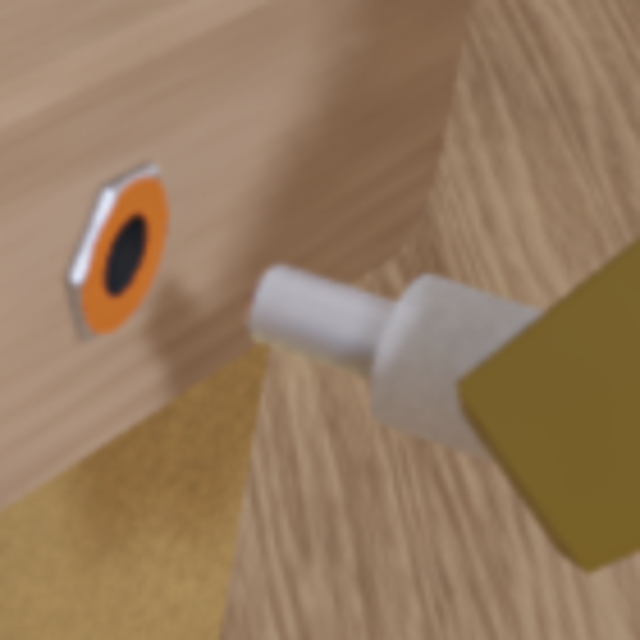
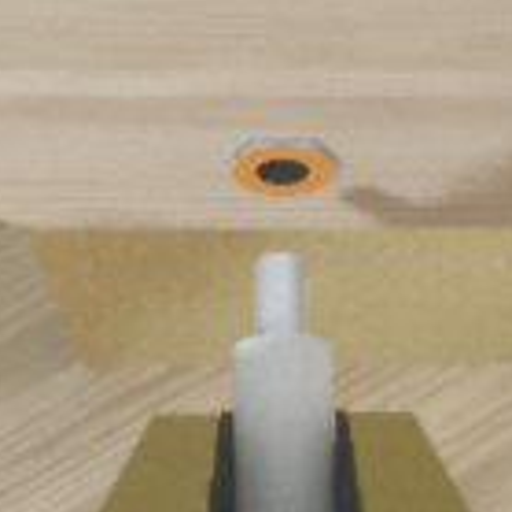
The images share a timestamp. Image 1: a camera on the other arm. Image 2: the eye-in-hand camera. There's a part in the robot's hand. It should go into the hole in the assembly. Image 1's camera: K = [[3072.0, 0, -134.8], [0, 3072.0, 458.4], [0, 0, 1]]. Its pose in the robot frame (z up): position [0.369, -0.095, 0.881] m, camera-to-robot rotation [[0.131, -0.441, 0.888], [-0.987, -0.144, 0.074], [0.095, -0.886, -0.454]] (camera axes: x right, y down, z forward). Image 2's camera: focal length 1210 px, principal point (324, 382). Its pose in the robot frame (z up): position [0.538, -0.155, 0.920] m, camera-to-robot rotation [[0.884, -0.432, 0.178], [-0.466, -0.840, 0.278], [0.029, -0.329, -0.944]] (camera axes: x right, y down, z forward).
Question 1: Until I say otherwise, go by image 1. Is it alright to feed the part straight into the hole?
Yes. It's lined up and straight, so guide it straight in.
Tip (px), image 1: (258, 299)
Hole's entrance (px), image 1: (125, 255)
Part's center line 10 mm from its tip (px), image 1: (391, 344)
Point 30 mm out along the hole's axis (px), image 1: (522, 392)
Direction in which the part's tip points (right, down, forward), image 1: [-0.83, -0.32, 0.46]
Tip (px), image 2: (281, 257)
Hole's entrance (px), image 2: (282, 172)
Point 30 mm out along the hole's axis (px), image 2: (284, 427)
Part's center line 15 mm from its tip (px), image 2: (283, 386)
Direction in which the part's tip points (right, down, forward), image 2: [-0.02, -0.94, 0.33]
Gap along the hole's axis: 10.6 mm
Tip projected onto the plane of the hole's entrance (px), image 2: (280, 171)
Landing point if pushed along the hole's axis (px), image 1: (124, 253)
